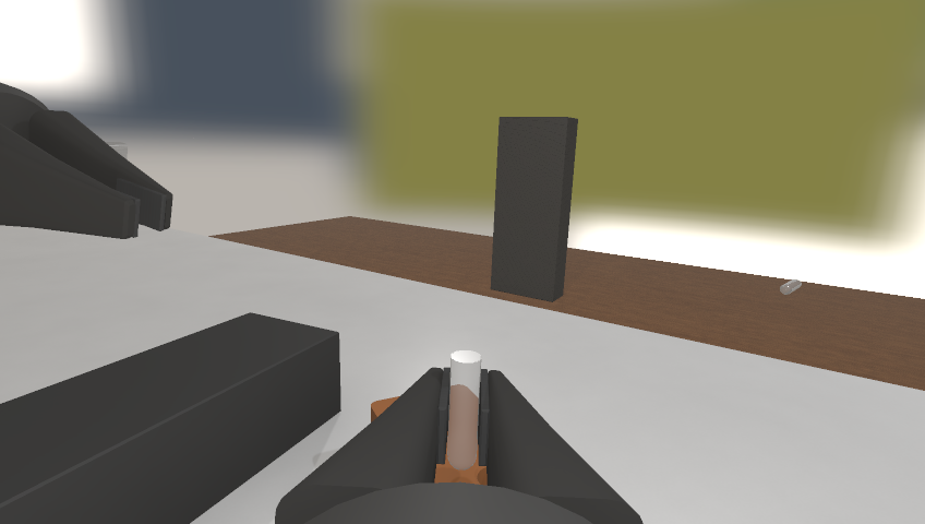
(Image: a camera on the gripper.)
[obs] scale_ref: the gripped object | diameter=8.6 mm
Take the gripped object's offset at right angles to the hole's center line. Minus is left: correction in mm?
10.4 mm
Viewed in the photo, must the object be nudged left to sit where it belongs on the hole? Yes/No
No
